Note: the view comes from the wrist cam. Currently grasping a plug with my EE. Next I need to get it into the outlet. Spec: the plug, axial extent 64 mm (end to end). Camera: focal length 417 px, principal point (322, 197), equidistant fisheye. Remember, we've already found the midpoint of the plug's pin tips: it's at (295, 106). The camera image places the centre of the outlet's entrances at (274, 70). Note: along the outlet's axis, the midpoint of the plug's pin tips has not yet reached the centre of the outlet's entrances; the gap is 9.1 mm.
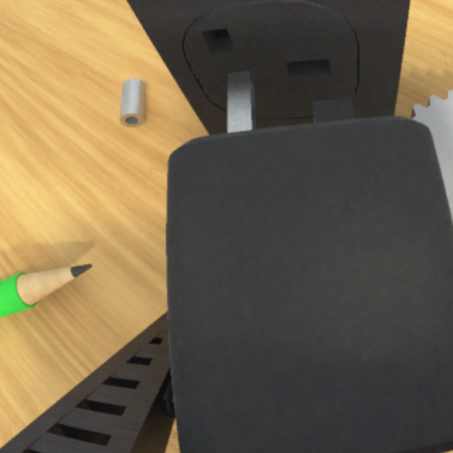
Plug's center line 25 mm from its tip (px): (307, 221)
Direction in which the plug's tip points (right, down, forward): [-0.12, -0.93, 0.36]
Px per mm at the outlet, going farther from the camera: 2.8
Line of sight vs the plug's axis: 56°
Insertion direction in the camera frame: [-0.01, -0.94, 0.35]
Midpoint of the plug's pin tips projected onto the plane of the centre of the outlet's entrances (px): (296, 72)

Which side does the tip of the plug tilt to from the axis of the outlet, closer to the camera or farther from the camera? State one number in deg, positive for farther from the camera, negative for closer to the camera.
+1

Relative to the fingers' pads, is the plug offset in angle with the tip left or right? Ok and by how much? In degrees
6° left

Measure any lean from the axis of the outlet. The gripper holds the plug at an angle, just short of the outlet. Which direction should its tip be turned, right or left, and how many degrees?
Right, 6 degrees

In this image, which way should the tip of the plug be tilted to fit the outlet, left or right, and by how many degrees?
Right, 6 degrees

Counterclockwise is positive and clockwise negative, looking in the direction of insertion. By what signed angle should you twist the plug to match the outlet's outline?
+4°
